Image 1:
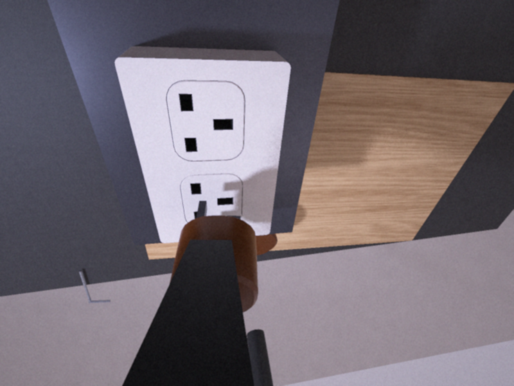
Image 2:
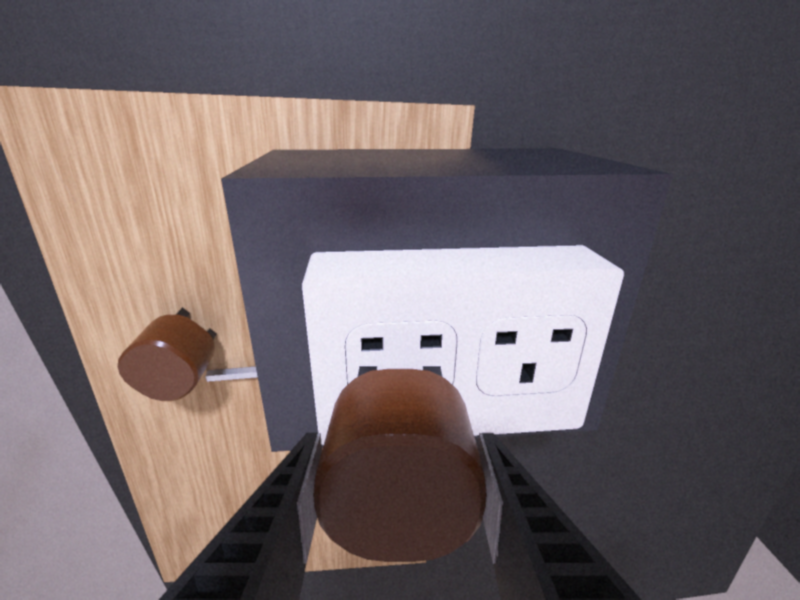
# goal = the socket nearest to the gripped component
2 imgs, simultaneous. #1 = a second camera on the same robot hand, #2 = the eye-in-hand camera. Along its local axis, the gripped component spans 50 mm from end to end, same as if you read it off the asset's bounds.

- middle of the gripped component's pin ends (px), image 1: (221, 217)
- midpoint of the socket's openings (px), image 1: (213, 202)
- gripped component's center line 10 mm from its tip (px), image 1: (219, 230)
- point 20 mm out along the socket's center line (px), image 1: (214, 224)
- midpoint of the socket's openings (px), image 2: (401, 364)
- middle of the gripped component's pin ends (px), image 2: (399, 393)
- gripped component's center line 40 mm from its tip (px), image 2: (399, 477)
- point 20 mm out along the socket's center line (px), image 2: (407, 398)
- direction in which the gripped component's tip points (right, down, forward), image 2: [0.00, -0.33, 0.94]
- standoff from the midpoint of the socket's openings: 12.1 mm
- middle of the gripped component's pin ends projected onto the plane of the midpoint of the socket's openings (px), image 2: (397, 373)
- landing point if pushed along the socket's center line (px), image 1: (220, 203)

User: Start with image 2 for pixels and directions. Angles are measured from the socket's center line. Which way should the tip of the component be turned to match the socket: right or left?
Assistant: Left

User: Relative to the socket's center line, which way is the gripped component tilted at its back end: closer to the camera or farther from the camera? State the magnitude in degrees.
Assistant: closer, 7.4°

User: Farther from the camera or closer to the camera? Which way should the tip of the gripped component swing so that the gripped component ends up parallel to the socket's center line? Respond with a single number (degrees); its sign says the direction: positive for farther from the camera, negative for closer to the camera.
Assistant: -7.4

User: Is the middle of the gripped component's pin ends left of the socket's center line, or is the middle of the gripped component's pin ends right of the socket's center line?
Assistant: left

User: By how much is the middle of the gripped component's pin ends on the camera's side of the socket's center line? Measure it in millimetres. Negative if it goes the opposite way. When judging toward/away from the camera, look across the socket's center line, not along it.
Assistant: -3.9

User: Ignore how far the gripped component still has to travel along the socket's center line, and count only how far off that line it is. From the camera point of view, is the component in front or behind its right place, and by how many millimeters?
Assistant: Behind, 3.9 mm

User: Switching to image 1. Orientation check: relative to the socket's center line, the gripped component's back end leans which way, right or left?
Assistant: left
